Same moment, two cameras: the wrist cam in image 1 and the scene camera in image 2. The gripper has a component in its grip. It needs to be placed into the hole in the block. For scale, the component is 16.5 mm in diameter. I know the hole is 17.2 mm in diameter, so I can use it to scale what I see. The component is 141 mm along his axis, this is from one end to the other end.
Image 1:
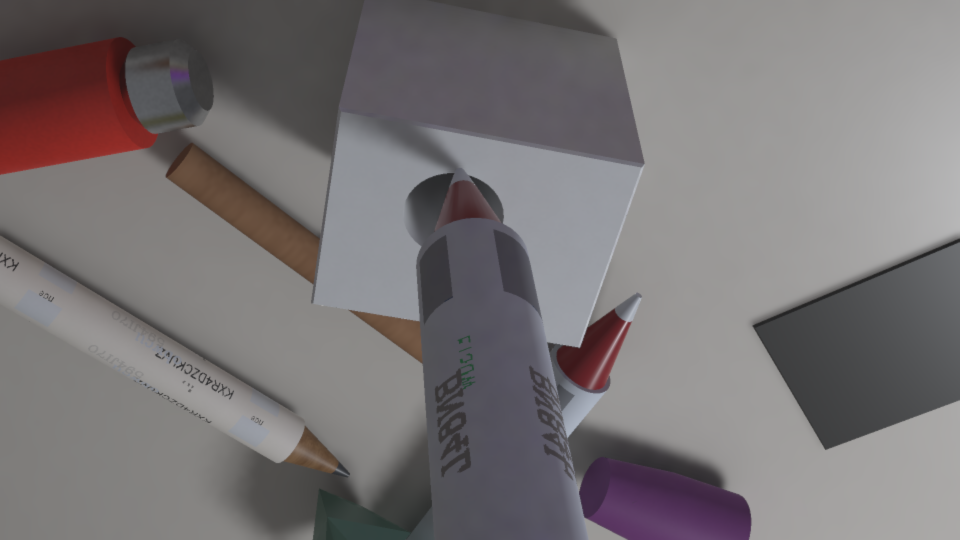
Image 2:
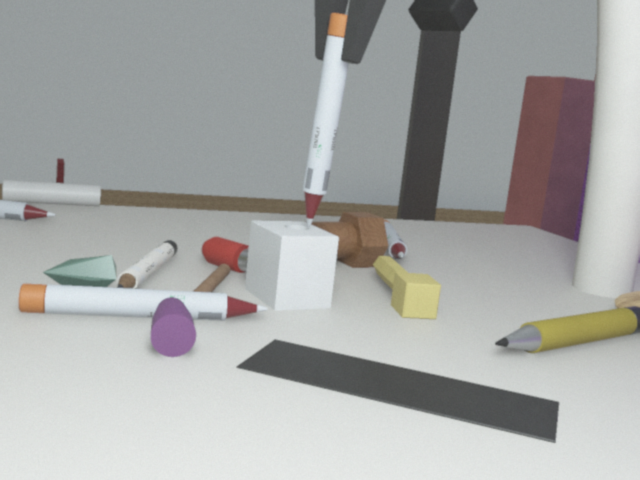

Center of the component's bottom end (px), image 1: (459, 172)
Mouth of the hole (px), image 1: (453, 215)
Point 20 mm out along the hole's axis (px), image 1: (449, 288)
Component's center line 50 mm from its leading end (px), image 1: (488, 381)
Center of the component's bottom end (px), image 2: (308, 226)
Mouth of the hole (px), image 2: (297, 227)
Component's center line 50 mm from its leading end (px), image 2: (320, 155)
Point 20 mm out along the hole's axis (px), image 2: (300, 198)
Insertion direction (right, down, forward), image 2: [-0.11, 0.98, 0.19]
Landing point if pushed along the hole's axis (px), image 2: (308, 227)
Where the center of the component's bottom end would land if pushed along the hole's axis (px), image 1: (460, 171)
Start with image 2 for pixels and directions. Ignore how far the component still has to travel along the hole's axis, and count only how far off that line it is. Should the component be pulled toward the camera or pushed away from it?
pulled
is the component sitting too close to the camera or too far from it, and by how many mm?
too far from the camera, 4.7 mm
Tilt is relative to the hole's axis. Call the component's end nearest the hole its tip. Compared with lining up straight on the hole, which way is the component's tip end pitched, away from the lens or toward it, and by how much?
Away from the lens, 5°
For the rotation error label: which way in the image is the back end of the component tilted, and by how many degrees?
Right, 3°
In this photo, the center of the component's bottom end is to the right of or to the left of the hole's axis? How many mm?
Right, 7.6 mm
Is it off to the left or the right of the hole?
right
